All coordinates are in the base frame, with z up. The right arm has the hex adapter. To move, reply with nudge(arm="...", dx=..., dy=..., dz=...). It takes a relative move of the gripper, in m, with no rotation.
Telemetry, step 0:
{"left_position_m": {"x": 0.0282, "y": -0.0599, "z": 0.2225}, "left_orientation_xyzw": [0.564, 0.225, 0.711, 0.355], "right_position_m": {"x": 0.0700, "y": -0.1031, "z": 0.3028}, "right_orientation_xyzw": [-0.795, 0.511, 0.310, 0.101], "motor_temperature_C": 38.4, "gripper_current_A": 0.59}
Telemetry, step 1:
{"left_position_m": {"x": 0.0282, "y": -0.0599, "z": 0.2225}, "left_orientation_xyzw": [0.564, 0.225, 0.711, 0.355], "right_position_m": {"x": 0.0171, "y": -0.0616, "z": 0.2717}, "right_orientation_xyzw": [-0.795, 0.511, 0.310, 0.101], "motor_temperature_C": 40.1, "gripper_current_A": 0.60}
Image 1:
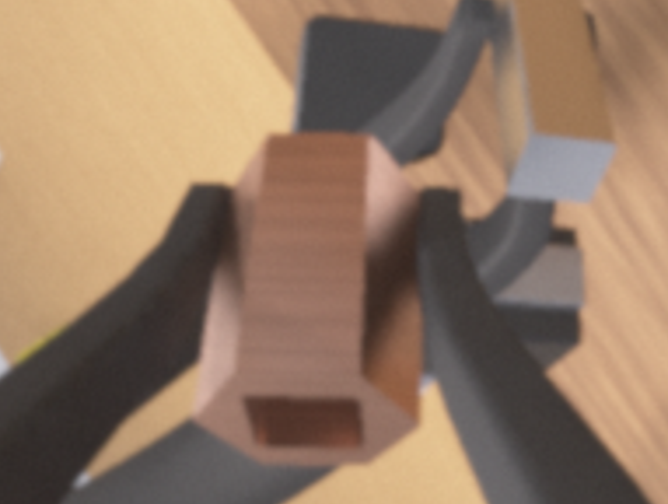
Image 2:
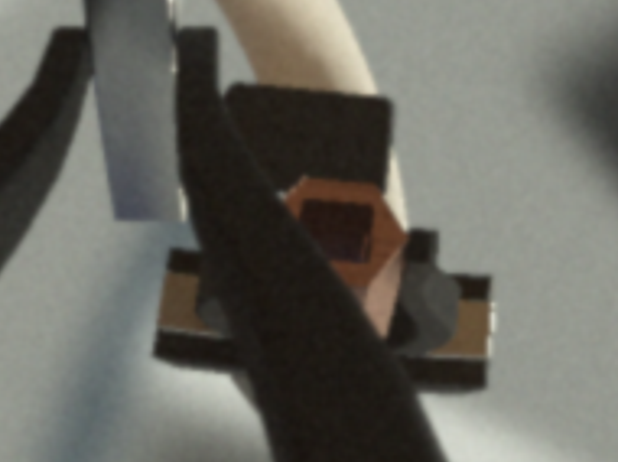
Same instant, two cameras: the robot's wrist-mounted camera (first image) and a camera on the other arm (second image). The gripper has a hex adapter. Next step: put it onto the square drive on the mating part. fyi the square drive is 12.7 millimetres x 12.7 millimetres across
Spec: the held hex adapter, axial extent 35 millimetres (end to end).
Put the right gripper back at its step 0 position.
nudge(arm="right", dx=0.0529, dy=-0.0415, dz=0.0311)

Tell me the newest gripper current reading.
0.60 A

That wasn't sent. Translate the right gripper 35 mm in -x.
nudge(arm="right", dx=-0.0350, dy=0.0000, dz=0.0000)
